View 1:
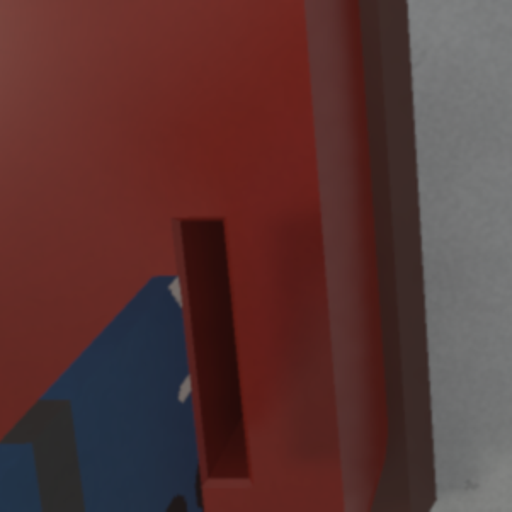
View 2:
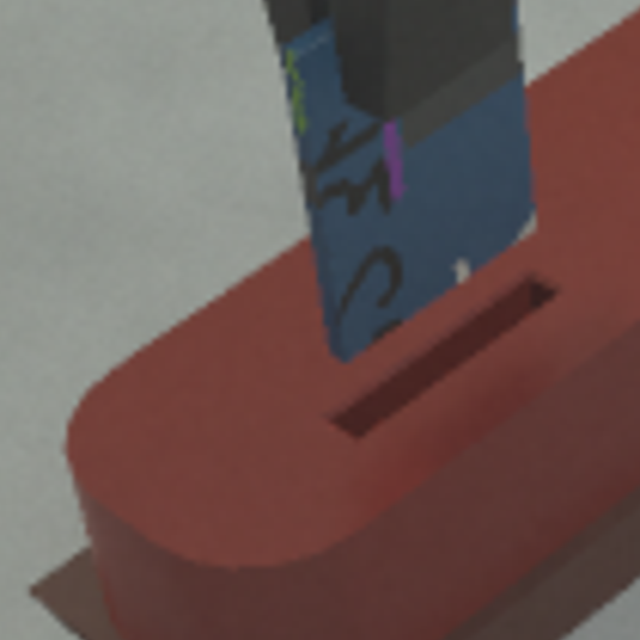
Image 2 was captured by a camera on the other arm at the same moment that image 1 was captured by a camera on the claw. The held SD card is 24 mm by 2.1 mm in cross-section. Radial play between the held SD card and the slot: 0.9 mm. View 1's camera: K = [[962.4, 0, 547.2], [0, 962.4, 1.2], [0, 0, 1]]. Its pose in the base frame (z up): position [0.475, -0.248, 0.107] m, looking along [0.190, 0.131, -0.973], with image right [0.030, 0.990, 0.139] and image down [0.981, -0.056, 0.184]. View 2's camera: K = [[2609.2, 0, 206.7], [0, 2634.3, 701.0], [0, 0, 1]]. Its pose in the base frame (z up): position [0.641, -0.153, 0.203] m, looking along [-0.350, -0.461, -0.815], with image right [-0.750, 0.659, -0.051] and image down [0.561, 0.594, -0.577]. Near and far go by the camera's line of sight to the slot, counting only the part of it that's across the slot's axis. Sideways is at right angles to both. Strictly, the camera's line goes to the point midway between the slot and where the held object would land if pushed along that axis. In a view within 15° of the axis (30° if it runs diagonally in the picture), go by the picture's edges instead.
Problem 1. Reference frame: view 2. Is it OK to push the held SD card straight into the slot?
Yes. It's lined up and straight, so slide it straight in.
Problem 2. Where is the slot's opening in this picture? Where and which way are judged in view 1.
[213, 356]
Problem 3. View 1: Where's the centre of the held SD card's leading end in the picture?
[181, 408]
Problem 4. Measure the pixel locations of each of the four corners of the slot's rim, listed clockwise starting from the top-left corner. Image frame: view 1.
[177, 223], [221, 222], [247, 482], [205, 482]
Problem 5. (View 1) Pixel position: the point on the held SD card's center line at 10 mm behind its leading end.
[126, 491]
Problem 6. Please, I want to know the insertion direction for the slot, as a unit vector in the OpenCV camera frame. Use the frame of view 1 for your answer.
[0.03, -0.19, 0.98]
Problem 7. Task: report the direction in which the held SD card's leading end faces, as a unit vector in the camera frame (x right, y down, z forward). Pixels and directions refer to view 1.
[0.03, -0.19, 0.98]
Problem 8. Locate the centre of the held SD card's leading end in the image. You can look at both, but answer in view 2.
[434, 292]
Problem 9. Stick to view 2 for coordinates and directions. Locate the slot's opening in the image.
[445, 352]
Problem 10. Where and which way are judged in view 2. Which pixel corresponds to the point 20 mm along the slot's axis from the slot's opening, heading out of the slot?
[424, 174]
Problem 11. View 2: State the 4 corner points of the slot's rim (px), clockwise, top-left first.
[328, 416], [528, 272], [558, 289], [357, 435]
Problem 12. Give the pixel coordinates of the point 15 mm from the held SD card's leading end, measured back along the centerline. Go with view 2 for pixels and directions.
[418, 154]
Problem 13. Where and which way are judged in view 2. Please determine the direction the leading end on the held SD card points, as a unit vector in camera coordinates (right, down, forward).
[0.16, 0.67, 0.72]
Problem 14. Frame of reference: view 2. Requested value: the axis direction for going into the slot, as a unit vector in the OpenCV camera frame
[0.16, 0.67, 0.73]
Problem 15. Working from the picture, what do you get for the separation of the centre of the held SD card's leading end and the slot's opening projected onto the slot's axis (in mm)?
7.3 mm
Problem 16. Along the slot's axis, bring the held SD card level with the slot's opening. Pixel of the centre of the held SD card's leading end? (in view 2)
[442, 354]
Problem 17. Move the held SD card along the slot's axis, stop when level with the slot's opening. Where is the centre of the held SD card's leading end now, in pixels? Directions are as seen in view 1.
[213, 360]
